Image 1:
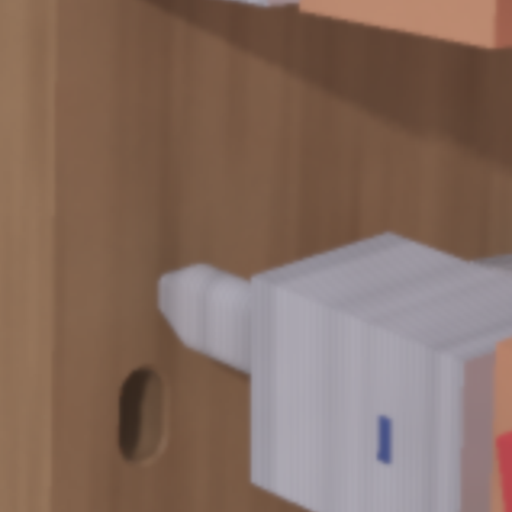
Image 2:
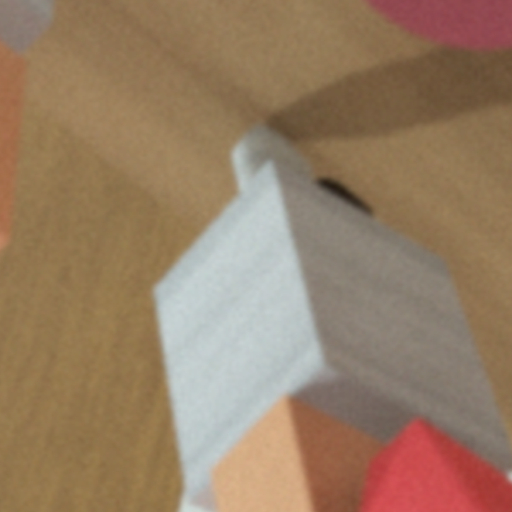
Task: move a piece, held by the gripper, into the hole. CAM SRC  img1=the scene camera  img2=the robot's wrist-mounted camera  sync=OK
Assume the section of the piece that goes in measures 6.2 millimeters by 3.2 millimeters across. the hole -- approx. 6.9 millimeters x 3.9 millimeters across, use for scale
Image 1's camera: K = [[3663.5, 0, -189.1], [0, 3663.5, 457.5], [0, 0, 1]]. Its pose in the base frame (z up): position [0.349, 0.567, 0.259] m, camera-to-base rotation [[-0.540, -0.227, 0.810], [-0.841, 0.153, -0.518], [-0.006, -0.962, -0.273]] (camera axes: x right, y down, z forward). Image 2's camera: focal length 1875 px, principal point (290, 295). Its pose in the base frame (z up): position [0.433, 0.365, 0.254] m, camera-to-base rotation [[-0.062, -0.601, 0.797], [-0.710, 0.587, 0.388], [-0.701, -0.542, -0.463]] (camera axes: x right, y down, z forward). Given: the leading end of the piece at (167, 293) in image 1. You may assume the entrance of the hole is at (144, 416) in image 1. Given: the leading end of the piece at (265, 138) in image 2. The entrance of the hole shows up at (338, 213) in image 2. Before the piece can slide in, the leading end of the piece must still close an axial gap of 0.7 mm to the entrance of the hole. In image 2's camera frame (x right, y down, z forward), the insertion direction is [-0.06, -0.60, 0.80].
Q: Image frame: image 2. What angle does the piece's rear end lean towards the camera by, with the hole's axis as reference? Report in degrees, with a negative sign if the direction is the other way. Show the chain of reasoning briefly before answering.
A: If it were straight, the piece would be seen about 32° from end-on
It's seen about 35° from end-on
Its rear end leans 35 - 32 = 3° away from the camera, so its tip points towards the camera
Answer: -3

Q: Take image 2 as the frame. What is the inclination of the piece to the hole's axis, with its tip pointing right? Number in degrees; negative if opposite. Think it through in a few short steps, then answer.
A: Tip at (265, 138)
30 mm back along its center line: (339, 422)
If it were straight, that would be at (292, 412)
The difference has a component of 45.6 px right
At about 17.06 px/mm, that's 45.6 / 17.06 = 2.7 mm
Its rear end leans asin(2.7 / 30) = 5° that way, so its tip points left
Answer: -5

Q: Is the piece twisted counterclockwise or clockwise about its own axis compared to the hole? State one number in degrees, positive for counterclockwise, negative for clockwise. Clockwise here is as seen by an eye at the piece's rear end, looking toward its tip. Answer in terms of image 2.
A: 6

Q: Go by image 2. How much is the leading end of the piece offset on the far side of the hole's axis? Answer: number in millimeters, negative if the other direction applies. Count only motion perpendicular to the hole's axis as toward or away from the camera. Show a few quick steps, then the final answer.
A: Image 2: tip at (265, 138), hole at (338, 213)
Image 1: tip at (167, 293), hole at (144, 416)
Let g be the gap along the axis, d the offset away from image 2's camera, and s the offset to the right in image 2
s ≈ -4.6 mm
In image 2 it looks -6.1 mm out along the axis: 0.57 g + 0.82 d + 0.02 s = -6.1
In image 1 it looks -1.4 mm out along the axis: 0.65 g - 0.2 d + 0.74 s = -1.4
Solving: g = 0.7 mm, d = -7.8 mm
Answer: -7.8
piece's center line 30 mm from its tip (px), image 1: (471, 421)
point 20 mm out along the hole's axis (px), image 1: (329, 482)
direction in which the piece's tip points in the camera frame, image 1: [-0.57, -0.31, 0.76]
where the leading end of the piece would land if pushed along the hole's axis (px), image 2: (265, 132)
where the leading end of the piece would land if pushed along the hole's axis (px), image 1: (160, 291)
